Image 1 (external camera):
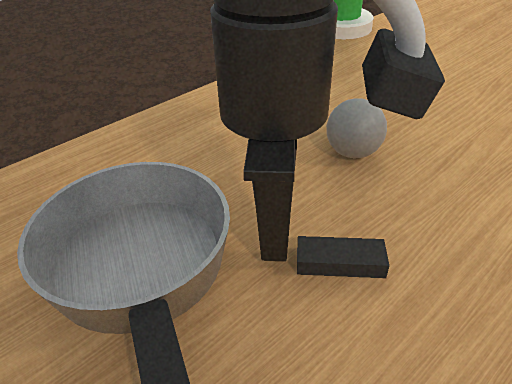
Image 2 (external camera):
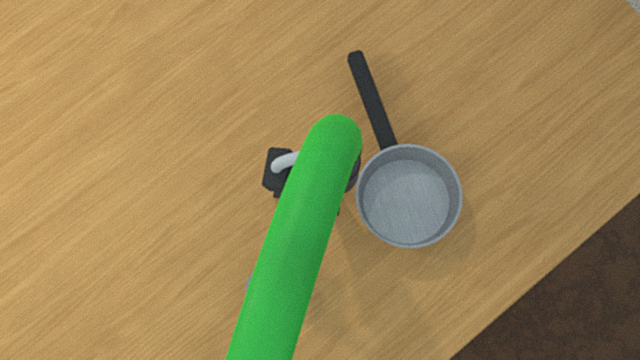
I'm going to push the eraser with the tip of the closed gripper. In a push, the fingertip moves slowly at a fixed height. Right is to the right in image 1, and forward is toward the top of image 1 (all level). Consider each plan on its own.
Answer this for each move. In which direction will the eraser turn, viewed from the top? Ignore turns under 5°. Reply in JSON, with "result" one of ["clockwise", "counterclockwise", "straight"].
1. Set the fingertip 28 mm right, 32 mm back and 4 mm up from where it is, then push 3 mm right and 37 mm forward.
{"result": "clockwise"}
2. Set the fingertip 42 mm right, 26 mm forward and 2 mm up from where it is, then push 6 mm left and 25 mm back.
{"result": "counterclockwise"}
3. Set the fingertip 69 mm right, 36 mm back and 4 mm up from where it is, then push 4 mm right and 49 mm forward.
{"result": "counterclockwise"}
